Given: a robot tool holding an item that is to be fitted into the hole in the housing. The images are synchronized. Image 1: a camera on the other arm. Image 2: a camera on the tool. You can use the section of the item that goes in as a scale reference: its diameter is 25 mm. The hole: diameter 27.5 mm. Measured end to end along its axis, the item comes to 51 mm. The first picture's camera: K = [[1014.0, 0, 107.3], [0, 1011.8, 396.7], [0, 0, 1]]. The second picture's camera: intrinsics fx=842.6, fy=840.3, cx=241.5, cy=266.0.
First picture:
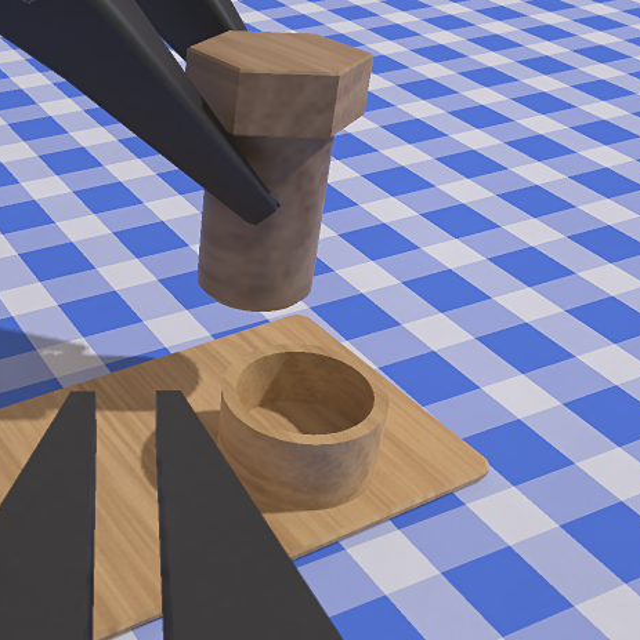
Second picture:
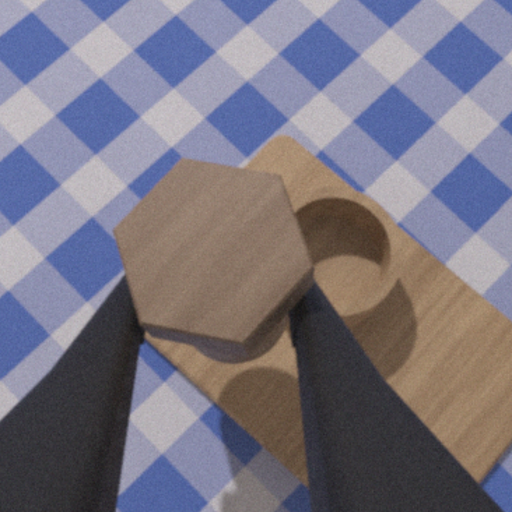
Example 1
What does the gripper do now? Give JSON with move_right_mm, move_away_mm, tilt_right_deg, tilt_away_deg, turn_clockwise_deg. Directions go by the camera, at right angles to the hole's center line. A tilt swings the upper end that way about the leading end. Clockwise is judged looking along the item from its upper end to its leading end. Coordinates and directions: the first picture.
{"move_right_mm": 13.1, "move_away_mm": -26.9, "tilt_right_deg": -1, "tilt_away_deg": -6, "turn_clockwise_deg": 0}
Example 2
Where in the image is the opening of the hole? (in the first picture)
(304, 391)
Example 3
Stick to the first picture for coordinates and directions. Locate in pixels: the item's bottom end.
(252, 289)
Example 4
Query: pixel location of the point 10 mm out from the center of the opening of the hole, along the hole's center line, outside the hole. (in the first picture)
(310, 350)
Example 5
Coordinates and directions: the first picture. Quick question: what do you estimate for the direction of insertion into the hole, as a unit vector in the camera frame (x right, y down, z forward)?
[0.01, 0.79, 0.61]
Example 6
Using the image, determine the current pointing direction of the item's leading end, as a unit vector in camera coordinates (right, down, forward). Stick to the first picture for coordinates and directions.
[-0.03, 0.84, 0.54]
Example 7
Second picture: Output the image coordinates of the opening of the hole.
(335, 250)
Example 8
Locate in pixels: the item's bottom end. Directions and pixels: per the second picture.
(234, 311)
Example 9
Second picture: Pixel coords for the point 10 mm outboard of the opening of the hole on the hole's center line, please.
(341, 237)
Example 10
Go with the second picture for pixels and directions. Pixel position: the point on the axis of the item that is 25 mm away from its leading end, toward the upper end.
(225, 285)
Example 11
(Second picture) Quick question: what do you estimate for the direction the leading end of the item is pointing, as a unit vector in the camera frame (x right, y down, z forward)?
[0.07, 0.27, 0.96]
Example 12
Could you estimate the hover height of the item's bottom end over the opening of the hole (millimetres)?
6.0
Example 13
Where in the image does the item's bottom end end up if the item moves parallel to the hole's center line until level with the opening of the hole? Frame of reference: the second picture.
(234, 317)
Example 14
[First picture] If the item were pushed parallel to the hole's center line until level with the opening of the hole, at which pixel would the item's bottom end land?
(250, 312)
